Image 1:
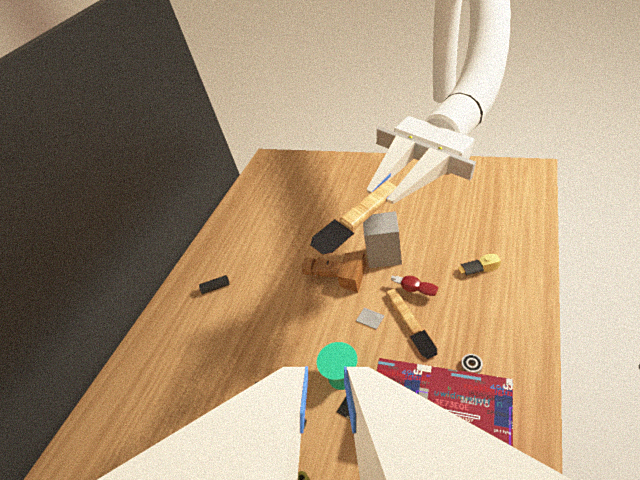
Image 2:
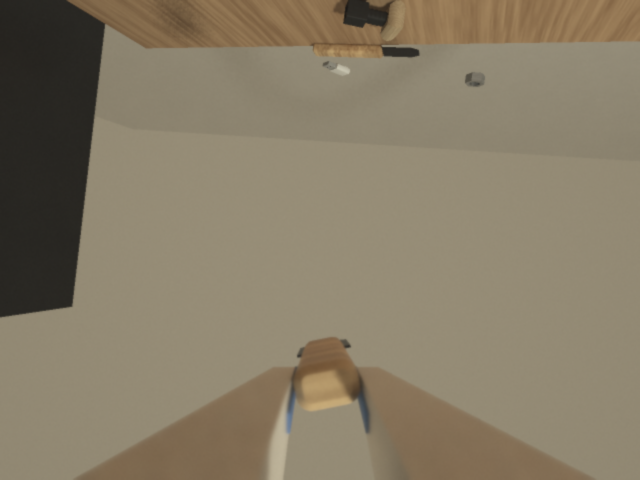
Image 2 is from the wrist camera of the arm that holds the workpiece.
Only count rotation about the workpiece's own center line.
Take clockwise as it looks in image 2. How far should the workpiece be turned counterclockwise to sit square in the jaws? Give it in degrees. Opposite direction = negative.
-11
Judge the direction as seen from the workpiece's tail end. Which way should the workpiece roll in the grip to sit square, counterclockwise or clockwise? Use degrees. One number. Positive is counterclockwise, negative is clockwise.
-11
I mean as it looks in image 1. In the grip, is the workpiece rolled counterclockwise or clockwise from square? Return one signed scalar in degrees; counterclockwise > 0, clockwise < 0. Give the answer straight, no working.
-11
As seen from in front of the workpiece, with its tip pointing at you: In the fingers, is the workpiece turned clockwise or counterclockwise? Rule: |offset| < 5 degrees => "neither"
clockwise
